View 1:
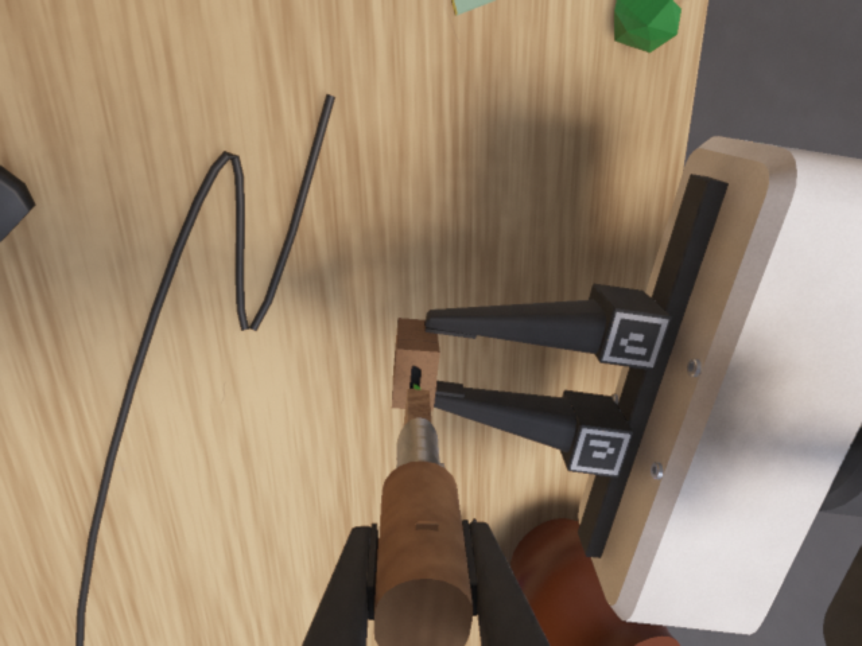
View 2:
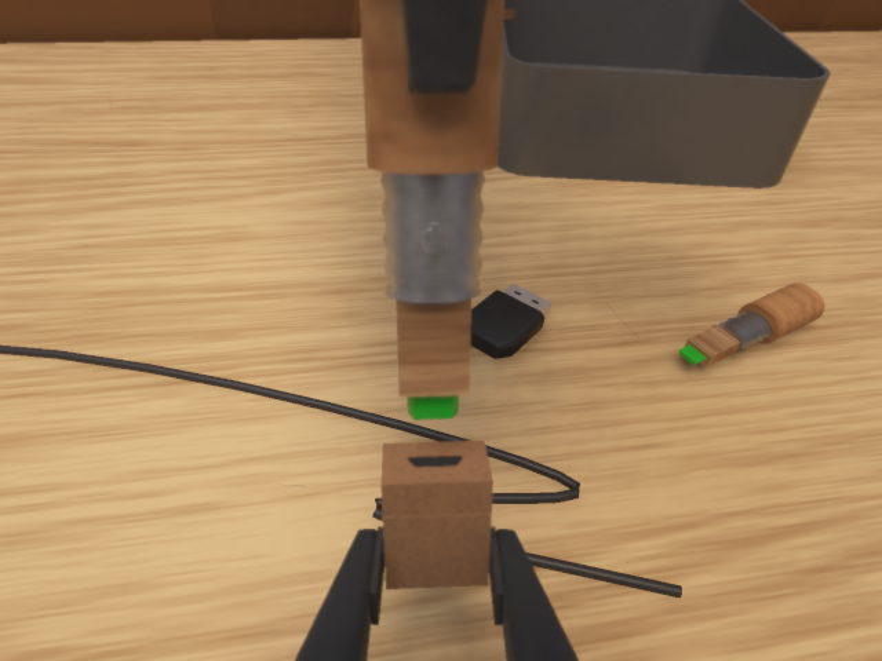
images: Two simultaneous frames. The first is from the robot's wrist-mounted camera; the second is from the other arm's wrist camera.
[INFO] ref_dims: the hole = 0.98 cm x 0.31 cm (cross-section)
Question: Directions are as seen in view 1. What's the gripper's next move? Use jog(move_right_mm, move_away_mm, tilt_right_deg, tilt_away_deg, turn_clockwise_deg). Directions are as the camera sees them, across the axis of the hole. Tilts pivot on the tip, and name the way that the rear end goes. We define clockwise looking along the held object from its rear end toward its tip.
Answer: jog(0.0, -0.3, 0, 0, 0)
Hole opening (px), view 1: (415, 380)
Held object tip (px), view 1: (415, 398)
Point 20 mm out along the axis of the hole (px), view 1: (416, 418)
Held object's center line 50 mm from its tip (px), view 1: (420, 527)
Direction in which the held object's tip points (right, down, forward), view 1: [-0.02, -0.38, 0.92]
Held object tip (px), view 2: (433, 416)
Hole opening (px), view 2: (435, 461)
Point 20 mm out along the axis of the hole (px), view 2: (435, 359)
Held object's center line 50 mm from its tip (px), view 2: (432, 101)
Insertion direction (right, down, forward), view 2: [0.00, 0.91, 0.41]
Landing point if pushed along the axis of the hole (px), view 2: (433, 461)
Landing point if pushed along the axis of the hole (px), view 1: (415, 381)
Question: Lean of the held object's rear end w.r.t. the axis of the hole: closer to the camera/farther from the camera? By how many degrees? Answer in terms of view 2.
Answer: 0°
